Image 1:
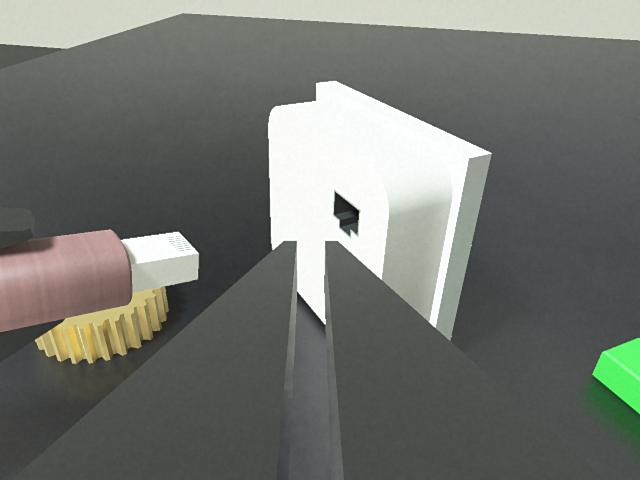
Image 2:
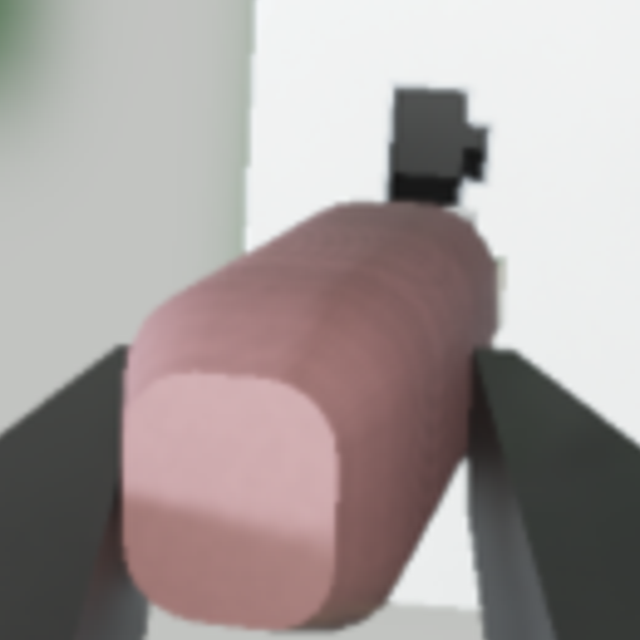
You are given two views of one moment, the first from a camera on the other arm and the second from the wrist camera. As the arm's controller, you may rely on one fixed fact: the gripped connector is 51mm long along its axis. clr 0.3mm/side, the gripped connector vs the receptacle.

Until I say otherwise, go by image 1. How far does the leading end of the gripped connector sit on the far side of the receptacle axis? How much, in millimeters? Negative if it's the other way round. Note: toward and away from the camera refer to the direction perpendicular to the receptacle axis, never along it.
1.4
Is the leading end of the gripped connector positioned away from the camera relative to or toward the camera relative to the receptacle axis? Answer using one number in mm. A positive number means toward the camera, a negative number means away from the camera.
-1.4
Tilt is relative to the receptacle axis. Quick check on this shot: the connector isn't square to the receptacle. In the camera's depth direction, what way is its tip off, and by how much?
Away from the camera, 10°
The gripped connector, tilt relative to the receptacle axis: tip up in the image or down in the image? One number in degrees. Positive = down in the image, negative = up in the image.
4
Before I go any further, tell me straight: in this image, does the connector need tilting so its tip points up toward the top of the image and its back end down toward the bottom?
Yes
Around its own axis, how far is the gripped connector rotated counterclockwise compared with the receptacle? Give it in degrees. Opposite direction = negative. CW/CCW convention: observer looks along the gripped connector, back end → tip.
3
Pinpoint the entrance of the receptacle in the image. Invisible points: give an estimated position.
(346, 212)
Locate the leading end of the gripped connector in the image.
(188, 254)
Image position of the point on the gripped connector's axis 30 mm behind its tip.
(41, 279)
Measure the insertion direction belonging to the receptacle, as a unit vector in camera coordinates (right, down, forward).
[0.87, -0.23, 0.43]
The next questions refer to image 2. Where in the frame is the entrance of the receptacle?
(427, 149)
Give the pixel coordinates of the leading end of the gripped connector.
(430, 284)
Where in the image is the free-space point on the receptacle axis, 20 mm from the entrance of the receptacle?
(420, 199)
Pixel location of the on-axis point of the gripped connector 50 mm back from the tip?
(231, 500)
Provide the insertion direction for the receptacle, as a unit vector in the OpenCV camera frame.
[0.08, -0.33, 0.94]
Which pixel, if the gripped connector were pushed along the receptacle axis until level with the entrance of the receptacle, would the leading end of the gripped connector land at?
(441, 157)
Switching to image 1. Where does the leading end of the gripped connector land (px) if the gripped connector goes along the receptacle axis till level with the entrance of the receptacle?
(344, 216)
